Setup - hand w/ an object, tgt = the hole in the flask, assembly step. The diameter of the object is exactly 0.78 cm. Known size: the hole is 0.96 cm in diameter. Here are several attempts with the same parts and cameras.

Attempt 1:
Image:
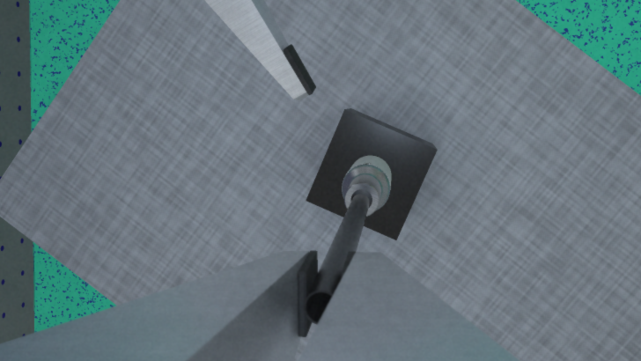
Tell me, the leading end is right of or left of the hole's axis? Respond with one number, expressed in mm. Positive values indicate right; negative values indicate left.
0.0
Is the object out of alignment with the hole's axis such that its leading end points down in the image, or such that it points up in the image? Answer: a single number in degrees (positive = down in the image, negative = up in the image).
0

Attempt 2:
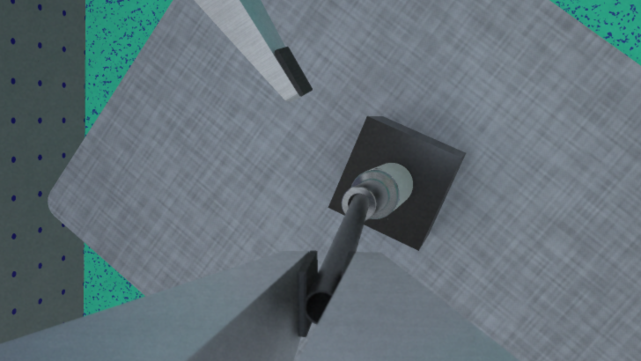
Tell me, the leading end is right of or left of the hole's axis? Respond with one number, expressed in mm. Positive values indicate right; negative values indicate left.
1.4
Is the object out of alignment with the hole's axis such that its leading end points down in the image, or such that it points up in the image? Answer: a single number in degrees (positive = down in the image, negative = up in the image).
-2

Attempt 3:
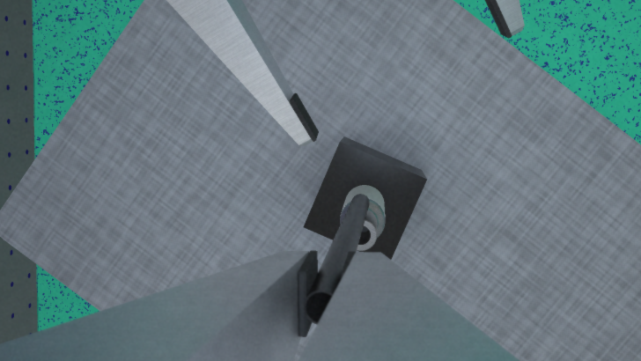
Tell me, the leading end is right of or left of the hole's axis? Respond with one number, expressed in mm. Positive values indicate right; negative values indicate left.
0.6
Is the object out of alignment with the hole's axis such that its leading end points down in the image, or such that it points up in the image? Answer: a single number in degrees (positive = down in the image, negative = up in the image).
0

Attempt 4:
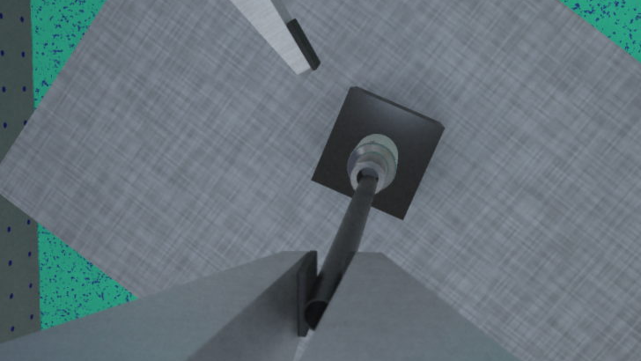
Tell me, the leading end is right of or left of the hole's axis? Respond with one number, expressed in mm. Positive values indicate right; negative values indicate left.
0.6
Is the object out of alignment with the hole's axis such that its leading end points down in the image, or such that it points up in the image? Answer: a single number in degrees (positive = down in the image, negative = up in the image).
-2

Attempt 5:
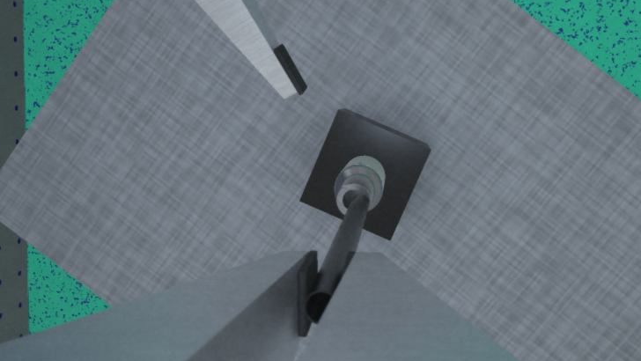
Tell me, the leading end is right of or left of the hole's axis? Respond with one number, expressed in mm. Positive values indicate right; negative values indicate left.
3.6
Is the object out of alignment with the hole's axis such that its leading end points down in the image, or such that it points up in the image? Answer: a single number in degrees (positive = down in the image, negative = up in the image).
0

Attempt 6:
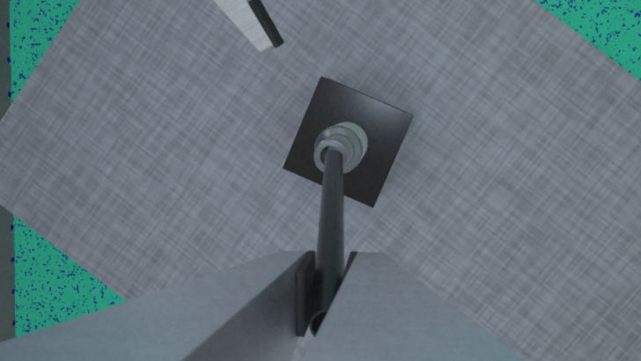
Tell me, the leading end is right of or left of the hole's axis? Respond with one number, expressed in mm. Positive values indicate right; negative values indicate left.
2.6
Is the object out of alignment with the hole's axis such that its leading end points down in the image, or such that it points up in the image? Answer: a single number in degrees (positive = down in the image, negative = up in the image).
-9

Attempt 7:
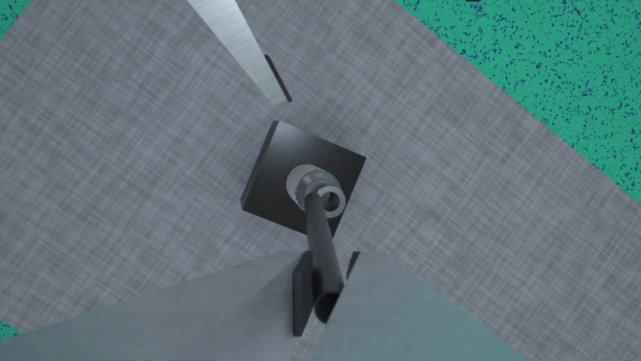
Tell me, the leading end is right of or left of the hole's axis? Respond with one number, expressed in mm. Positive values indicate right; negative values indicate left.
-11.4
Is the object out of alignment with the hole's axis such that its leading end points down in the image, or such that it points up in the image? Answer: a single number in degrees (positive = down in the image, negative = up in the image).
-2

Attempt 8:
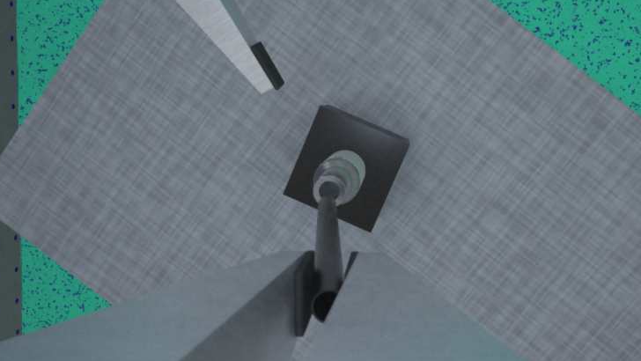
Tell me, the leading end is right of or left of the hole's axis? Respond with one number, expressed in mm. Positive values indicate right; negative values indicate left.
1.1
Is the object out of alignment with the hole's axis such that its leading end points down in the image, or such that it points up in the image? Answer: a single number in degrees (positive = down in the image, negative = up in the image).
0
